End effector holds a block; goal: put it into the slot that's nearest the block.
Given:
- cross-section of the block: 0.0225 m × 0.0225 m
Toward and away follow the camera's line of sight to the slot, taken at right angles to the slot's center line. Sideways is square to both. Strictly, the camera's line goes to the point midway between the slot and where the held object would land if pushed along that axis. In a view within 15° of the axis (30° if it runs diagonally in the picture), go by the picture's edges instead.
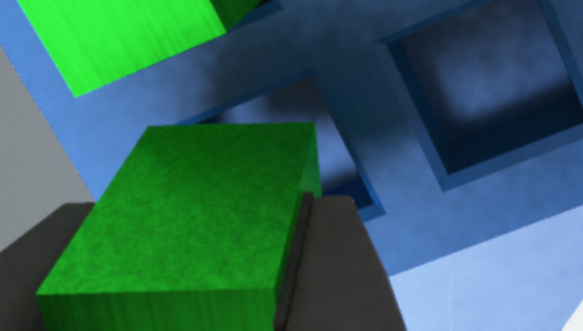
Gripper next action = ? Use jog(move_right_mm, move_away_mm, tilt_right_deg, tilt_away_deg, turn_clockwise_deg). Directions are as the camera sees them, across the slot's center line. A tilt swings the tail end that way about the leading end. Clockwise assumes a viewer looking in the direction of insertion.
jog(2.8, 2.7, -6, -5, -23)

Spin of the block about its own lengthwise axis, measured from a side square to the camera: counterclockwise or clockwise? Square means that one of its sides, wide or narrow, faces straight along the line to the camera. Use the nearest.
Counterclockwise

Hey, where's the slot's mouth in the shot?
(273, 173)

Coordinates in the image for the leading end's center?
(241, 191)

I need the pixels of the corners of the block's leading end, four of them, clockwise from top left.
(148, 125), (315, 121), (326, 252), (173, 257)

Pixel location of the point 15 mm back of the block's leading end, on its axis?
(212, 270)

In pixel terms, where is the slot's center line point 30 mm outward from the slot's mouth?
(207, 299)

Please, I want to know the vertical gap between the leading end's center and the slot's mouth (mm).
12.2

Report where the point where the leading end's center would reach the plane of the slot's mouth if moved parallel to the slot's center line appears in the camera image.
(264, 151)

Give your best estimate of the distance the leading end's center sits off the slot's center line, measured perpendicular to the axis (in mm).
3.9
